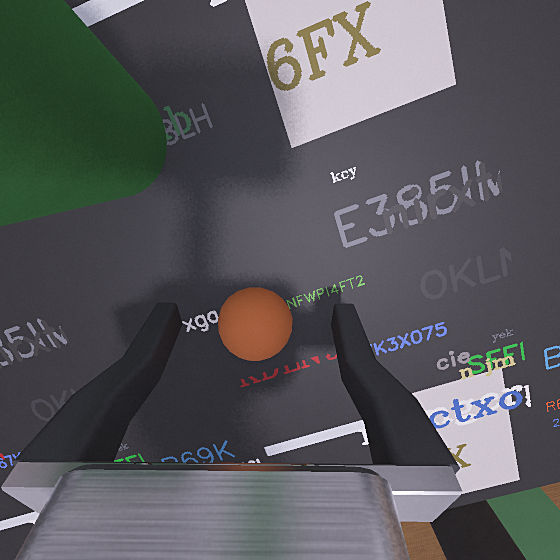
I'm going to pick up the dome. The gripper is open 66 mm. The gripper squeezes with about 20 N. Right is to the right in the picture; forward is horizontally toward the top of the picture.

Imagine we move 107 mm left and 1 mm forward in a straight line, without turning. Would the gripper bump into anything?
Yes.
